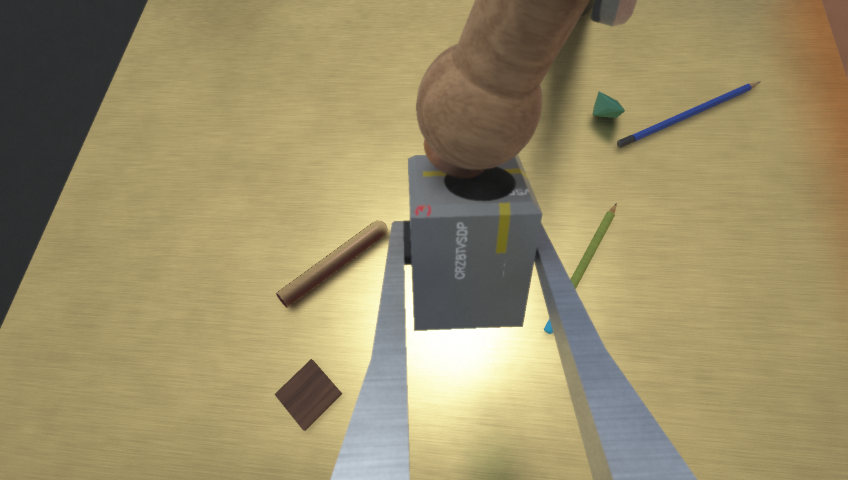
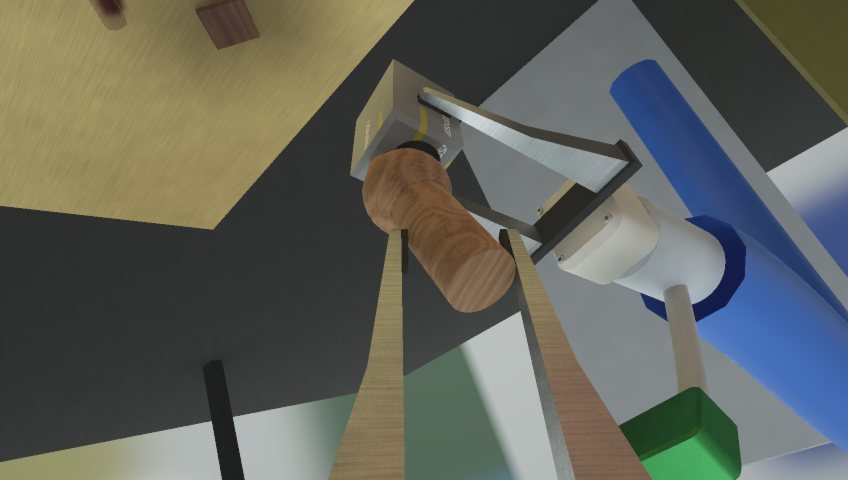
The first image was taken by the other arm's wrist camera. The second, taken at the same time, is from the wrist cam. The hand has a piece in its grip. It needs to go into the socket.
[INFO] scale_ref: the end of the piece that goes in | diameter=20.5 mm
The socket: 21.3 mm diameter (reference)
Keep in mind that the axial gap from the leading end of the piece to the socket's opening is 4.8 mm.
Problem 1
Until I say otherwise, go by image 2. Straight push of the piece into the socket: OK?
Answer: Not yet. Swing the piece's rear end 22 degrees to the left and 7 degrees away from the viewer, pivoting on its tip. Shift the piece 10.7 mm to the right and 1.4 mm toward the viewer. Then guide it straight in.
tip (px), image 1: x=454, y=154
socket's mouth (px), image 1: x=479, y=181
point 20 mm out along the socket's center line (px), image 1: x=484, y=118
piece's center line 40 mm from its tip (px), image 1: x=511, y=37
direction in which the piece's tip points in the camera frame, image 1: [-0.30, 0.57, 0.77]
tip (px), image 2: x=389, y=172
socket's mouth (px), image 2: x=415, y=162
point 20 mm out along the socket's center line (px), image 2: x=416, y=191
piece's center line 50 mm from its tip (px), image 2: x=444, y=236
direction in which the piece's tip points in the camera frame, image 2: [-0.42, -0.54, 0.73]
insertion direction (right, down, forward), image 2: [-0.04, -0.68, 0.73]
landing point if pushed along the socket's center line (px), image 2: x=389, y=165
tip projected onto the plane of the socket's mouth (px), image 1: x=454, y=167
